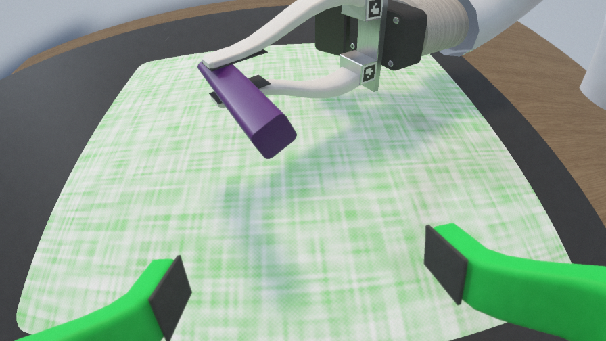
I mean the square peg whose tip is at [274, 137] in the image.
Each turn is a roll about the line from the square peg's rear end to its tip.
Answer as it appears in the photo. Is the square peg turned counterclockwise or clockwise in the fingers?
counterclockwise
